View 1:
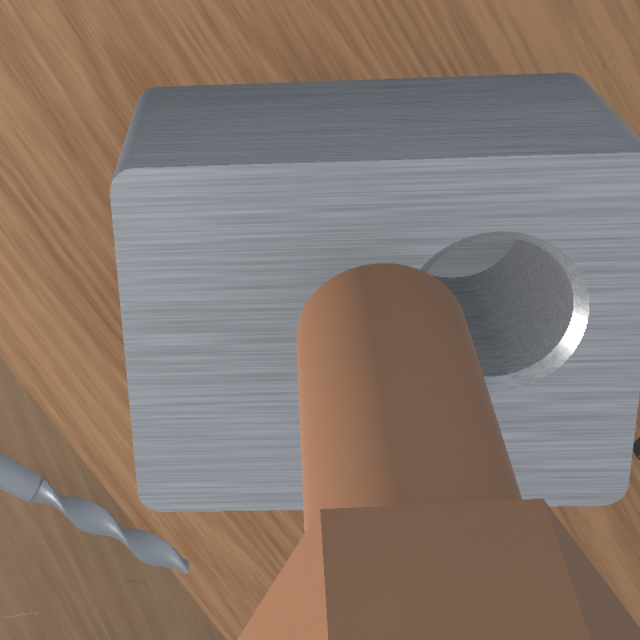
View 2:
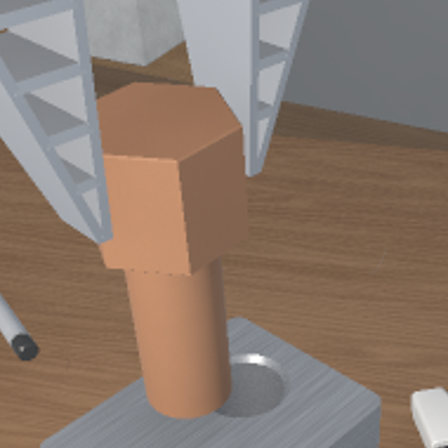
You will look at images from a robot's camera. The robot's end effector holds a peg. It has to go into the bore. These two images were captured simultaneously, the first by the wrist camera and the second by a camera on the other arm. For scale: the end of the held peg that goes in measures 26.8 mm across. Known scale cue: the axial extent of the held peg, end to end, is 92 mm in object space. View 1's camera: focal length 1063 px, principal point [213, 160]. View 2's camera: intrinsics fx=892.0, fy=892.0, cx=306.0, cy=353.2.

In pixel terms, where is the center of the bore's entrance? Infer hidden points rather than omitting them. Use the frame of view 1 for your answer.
[495, 314]

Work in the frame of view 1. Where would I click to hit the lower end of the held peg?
[381, 337]

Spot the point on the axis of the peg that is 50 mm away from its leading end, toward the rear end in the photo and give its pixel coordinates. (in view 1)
[423, 578]

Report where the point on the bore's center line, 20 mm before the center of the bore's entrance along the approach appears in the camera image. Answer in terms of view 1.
[522, 382]

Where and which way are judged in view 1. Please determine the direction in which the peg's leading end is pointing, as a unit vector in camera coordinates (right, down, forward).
[0.05, -0.40, 0.91]

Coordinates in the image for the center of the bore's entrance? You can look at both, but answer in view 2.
[243, 384]

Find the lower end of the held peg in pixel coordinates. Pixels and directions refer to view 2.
[189, 387]

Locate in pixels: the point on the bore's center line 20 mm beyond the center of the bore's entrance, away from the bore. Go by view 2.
[239, 338]

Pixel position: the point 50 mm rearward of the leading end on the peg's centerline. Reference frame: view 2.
[172, 257]

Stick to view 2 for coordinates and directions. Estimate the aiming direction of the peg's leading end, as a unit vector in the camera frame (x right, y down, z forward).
[0.01, 0.74, 0.67]

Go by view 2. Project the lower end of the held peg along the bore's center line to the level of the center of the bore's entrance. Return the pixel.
[192, 412]

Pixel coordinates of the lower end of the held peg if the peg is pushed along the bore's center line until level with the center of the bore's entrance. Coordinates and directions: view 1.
[374, 302]

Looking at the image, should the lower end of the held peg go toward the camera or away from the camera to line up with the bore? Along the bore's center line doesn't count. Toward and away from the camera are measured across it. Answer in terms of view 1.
Away

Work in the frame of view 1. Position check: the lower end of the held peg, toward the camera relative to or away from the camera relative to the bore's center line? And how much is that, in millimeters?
Toward, 8.4 mm

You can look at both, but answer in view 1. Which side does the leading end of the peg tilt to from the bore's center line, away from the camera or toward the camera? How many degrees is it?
Toward, 1°

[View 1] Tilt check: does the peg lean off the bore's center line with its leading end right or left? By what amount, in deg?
Right, 1°

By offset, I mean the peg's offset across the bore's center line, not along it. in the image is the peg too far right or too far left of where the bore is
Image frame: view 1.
too far left
